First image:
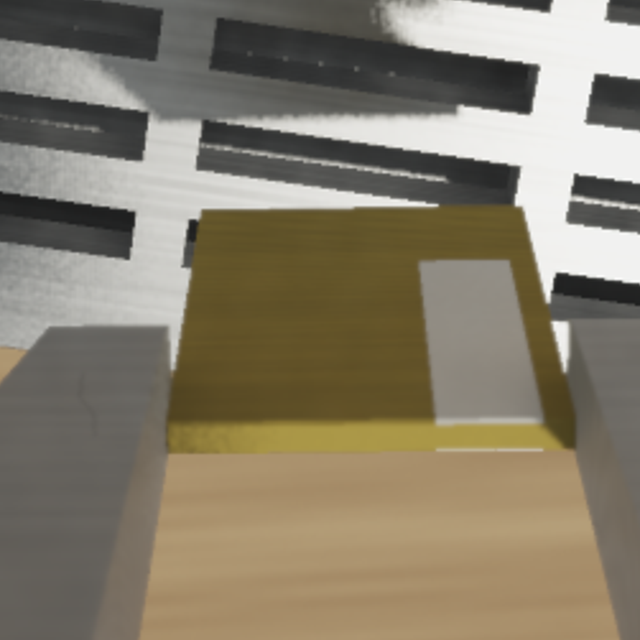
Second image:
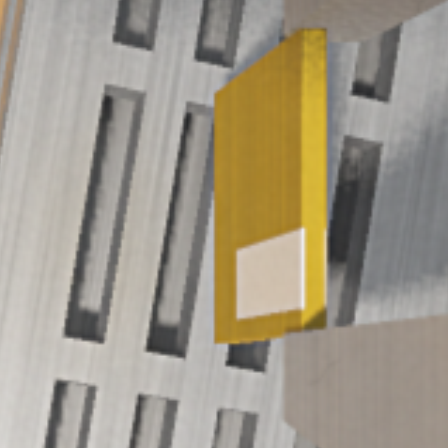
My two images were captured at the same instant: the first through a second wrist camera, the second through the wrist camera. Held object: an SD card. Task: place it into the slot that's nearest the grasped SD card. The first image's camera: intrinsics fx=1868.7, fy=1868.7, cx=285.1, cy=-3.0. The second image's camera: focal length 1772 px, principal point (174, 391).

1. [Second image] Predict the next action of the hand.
Roll the SD card 10° clockwise, as seen from its tail end. Then slide it straight in.
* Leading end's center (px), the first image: (361, 218)
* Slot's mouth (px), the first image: (358, 167)
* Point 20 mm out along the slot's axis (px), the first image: (362, 264)
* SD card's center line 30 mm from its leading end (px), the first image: (369, 420)
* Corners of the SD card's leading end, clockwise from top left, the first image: (201, 208), (522, 203), (522, 229), (202, 234)
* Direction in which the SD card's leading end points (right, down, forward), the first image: [0.02, -0.29, 0.96]
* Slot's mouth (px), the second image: (186, 229)
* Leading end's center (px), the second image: (223, 219)
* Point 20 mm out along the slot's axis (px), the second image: (237, 210)
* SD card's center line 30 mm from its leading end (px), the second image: (308, 183)
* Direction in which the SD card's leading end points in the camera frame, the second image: [-0.20, 0.00, 0.98]
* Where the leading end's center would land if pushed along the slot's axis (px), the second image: (191, 230)
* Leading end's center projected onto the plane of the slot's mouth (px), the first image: (359, 160)
